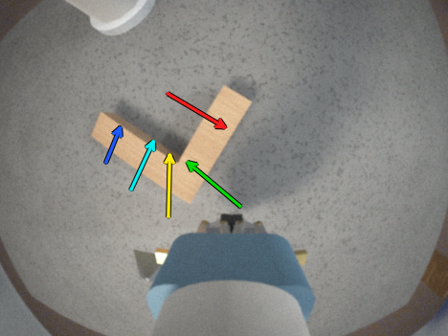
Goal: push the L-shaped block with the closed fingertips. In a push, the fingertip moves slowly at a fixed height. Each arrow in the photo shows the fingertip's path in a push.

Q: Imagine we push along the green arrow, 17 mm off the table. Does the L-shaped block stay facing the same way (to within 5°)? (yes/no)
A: yes
